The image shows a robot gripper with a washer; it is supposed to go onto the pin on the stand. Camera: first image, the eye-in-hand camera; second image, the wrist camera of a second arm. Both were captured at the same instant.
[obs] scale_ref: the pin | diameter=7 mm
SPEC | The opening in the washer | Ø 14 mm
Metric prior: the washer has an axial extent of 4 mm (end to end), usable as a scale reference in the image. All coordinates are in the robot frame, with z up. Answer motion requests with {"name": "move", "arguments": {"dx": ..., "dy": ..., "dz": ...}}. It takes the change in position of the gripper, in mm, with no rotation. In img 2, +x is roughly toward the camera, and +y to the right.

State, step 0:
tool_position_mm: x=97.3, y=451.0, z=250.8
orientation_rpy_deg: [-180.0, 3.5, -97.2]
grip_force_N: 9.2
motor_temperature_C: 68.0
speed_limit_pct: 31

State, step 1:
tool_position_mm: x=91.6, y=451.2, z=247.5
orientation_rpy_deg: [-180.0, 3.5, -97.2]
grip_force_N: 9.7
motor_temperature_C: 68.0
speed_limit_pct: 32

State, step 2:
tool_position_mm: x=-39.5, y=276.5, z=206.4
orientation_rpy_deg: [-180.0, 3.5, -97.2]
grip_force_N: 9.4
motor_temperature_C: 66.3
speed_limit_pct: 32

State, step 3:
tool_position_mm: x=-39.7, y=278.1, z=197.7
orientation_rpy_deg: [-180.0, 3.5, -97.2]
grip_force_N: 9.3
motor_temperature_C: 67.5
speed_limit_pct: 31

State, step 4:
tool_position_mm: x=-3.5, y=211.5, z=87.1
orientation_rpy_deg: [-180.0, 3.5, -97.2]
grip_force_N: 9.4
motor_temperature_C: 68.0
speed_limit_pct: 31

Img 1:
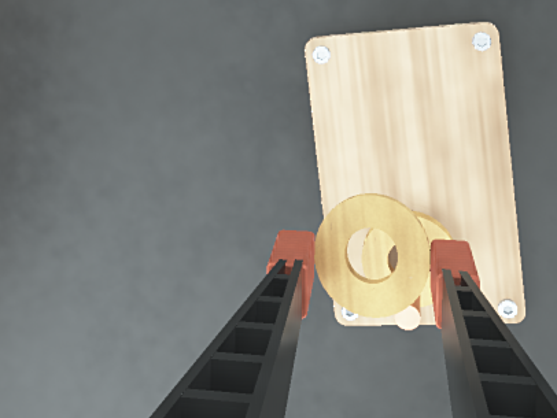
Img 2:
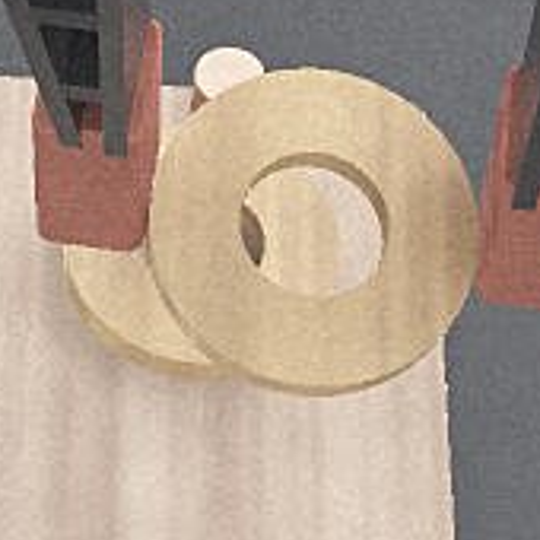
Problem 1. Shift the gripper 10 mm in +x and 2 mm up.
{"name": "move", "arguments": {"dx": 10.0, "dy": 0.0, "dz": 2.0}}

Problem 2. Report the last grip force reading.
9.4 N
